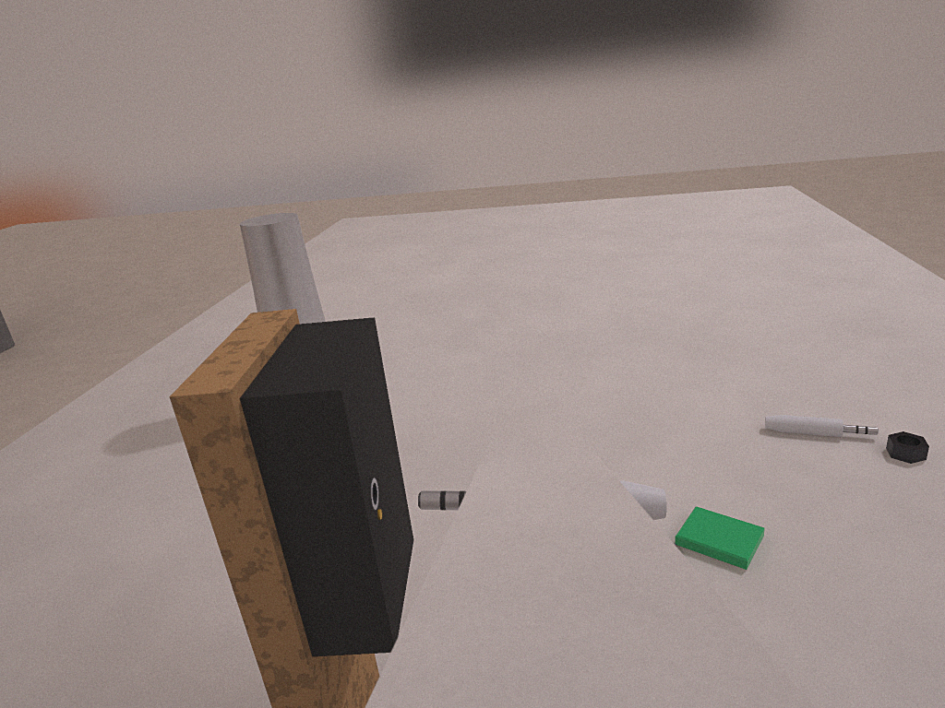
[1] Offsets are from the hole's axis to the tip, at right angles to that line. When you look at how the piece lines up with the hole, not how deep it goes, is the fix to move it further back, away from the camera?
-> Yes
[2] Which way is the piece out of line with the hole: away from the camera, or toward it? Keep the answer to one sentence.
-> It is out of line toward the camera.
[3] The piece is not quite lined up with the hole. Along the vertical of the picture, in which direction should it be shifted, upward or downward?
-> Upward
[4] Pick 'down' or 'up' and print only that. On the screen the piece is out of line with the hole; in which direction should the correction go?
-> up
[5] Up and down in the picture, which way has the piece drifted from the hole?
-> Down
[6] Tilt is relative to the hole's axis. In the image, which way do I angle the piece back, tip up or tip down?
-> Tip down
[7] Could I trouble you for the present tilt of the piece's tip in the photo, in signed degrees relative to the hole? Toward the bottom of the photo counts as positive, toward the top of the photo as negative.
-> -5°
